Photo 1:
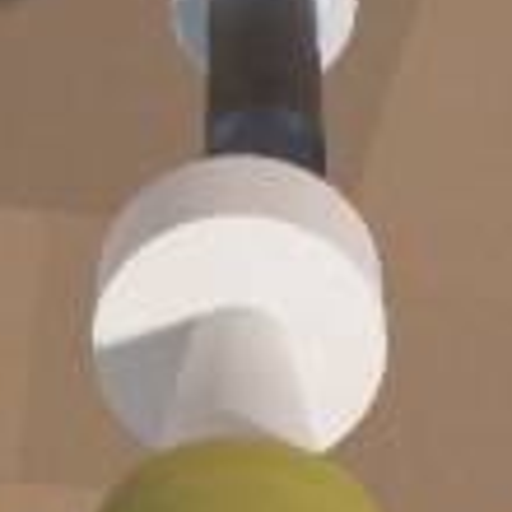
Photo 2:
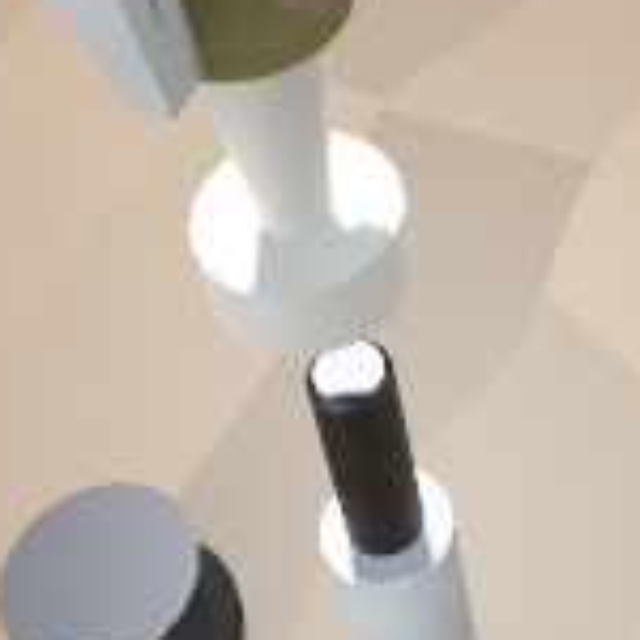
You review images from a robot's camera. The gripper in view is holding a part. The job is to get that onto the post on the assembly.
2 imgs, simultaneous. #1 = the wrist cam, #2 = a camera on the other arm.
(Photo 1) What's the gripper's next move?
Shift the part 2.0 mm right. Then push it straight on.
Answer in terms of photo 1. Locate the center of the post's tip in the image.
x=265, y=166
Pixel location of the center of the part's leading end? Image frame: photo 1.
x=239, y=283
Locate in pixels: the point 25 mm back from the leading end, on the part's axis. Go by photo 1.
x=238, y=463
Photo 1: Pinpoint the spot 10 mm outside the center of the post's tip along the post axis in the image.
x=265, y=222
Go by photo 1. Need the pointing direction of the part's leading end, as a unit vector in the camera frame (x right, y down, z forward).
[0.00, -0.55, 0.84]
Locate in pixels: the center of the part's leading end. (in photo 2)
x=312, y=273
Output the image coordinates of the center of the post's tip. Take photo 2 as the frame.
x=348, y=370
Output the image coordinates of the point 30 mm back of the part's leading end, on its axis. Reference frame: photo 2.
x=259, y=61
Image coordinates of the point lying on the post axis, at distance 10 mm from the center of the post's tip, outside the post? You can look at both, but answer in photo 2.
x=335, y=316
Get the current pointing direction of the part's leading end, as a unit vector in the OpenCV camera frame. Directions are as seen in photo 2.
[0.05, 0.73, 0.69]
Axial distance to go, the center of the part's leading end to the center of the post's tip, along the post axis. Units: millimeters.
19.8 mm
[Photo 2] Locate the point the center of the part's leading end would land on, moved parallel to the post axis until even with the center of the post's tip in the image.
x=341, y=385
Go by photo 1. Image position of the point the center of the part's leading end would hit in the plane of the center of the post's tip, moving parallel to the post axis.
x=240, y=166
